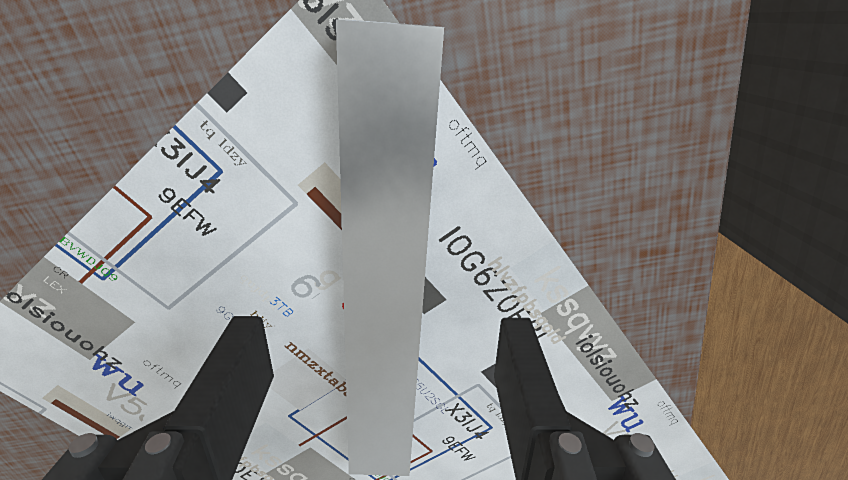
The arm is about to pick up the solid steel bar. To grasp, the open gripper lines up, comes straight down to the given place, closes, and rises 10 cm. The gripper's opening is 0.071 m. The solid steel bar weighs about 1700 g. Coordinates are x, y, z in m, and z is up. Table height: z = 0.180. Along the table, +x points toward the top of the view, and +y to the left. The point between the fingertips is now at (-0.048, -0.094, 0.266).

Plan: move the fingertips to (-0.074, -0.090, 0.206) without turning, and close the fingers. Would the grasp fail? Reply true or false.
true

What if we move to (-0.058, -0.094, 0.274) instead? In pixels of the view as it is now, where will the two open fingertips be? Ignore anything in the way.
(266, 392) and (498, 393)

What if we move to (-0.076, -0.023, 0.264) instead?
(79, 409) and (286, 409)

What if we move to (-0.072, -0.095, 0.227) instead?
(311, 326) and (480, 327)

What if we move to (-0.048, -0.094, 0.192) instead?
(318, 238) and (470, 239)
